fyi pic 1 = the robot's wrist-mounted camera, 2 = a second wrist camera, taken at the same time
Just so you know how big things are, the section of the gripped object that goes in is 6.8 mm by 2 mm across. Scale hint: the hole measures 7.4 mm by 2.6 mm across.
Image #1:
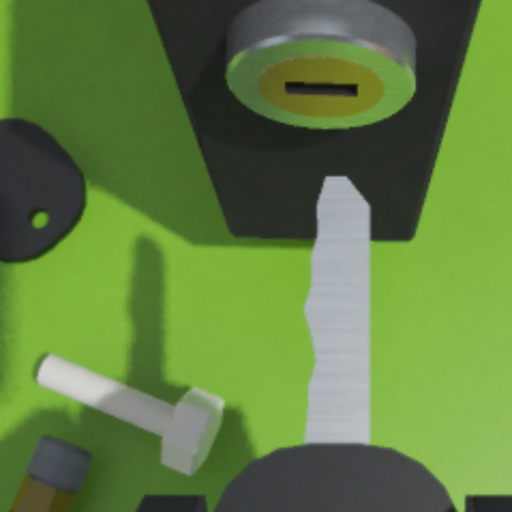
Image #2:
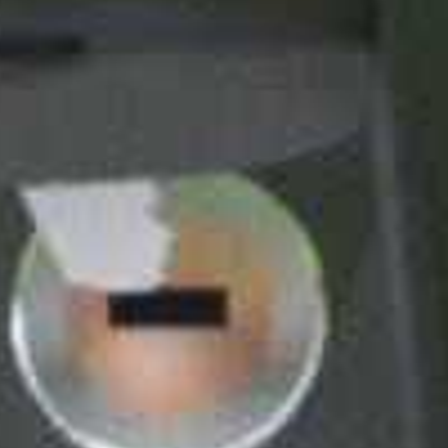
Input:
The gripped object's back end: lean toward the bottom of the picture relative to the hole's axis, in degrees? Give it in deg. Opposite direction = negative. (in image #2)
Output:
-1
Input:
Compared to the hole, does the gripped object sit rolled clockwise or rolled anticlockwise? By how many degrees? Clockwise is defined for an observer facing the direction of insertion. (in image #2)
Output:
anticlockwise, 3°
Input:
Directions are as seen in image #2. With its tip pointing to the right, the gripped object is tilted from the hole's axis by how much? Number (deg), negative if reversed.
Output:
1
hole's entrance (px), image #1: (321, 88)
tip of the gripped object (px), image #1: (336, 180)
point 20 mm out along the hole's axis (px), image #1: (318, 285)
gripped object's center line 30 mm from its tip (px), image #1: (336, 476)
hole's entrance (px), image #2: (168, 308)
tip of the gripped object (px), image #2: (132, 272)
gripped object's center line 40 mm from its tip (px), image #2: (56, 68)
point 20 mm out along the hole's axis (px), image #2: (150, 241)
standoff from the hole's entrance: 9 mm
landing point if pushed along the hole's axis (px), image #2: (141, 300)
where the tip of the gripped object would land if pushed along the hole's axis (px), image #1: (337, 91)
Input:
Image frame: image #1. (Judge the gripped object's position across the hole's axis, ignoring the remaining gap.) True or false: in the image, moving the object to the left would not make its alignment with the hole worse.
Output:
True
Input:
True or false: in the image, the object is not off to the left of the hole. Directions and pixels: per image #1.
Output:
True
